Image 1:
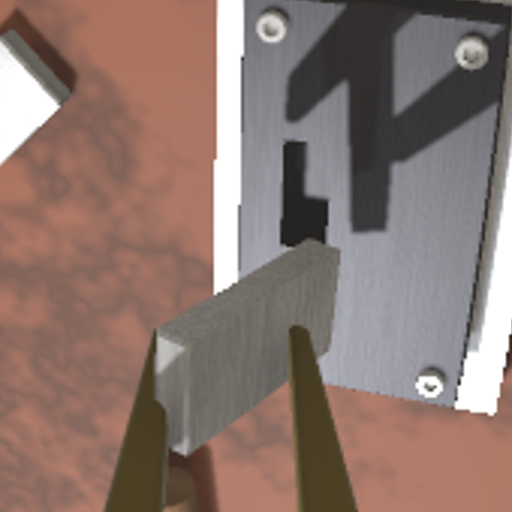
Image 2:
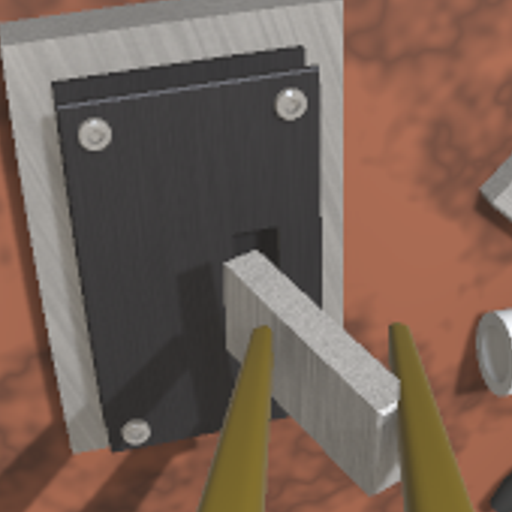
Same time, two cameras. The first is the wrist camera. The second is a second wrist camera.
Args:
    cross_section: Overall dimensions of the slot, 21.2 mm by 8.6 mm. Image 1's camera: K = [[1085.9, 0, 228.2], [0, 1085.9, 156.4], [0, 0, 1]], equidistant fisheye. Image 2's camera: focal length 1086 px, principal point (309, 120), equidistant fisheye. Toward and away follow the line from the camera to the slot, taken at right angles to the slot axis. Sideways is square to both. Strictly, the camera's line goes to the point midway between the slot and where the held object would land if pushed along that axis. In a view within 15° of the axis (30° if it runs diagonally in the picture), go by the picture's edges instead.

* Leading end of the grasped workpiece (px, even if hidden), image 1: (321, 293)
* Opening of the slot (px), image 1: (305, 197)
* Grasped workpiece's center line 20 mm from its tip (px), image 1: (251, 340)
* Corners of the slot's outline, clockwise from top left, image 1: (284, 138), (332, 146), (325, 252), (279, 245)
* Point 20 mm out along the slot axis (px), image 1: (274, 252)
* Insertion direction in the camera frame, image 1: [0.31, -0.41, 0.86]
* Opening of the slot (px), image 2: (258, 278)
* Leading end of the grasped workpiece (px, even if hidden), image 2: (238, 298)
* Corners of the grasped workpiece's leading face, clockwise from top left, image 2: (225, 262), (251, 251), (251, 331), (227, 342)
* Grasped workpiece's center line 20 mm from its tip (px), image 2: (311, 369)
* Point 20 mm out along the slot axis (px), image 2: (289, 344)
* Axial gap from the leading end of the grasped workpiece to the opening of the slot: 16 mm
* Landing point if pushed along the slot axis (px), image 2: (216, 246)
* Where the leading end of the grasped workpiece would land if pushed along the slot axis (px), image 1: (342, 246)
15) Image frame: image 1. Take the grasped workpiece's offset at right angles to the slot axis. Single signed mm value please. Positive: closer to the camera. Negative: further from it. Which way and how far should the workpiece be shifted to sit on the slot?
6
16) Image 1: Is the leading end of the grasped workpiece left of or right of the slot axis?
Right
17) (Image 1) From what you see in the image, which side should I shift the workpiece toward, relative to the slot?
The left
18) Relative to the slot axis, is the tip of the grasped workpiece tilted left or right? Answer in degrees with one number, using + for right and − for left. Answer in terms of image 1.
19.3
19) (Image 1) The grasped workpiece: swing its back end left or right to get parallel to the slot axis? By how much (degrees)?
19.3° right
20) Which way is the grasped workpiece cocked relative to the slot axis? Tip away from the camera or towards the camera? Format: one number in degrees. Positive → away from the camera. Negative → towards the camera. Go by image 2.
-10.8
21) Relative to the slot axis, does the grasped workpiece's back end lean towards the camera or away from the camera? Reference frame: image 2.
Away
